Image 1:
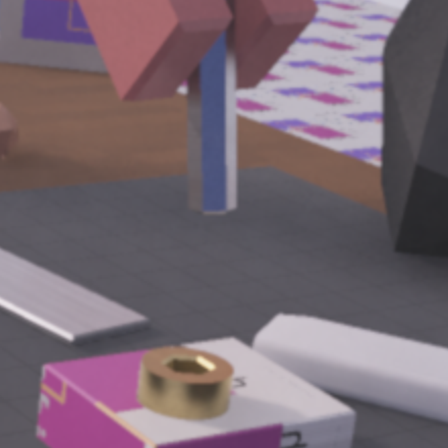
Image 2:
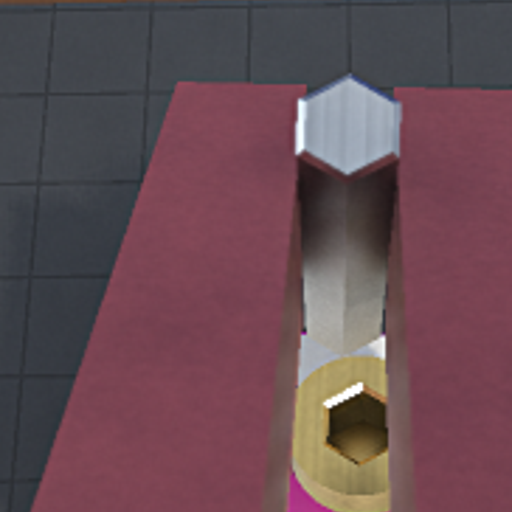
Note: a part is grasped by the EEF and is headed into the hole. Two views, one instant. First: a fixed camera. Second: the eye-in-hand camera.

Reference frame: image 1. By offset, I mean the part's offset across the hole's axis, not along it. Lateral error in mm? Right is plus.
1 mm
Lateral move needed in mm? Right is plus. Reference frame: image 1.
-1 mm
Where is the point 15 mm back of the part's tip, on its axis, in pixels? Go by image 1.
[211, 114]
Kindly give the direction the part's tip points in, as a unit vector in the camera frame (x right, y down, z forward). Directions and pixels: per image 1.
[0.05, 0.97, 0.24]
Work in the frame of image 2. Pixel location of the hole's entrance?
[360, 424]
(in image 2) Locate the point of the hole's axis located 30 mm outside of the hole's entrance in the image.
[352, 300]
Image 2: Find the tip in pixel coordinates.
[343, 317]
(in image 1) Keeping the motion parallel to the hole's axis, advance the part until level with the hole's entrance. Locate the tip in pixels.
[192, 364]
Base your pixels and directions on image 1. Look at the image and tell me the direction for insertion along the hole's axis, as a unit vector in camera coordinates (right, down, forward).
[-0.07, 0.93, 0.36]
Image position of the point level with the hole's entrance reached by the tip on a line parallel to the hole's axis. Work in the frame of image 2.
[351, 422]
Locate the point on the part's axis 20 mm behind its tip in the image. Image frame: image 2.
[345, 253]
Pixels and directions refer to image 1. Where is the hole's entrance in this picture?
[187, 364]
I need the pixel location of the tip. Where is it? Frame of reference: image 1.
[212, 210]
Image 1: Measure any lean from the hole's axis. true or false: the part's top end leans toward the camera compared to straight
false
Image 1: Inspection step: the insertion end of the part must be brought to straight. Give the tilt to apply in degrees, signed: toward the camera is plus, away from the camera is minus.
-6°
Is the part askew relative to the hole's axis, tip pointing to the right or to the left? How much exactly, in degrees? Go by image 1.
right, 8 degrees
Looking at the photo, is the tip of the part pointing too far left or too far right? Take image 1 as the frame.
It's pointing too far right.
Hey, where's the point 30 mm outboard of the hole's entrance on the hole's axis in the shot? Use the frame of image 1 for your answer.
[210, 186]
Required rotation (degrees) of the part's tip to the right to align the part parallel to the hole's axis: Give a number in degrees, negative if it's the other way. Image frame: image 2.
1
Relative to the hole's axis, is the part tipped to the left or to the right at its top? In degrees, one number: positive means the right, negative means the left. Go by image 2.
1
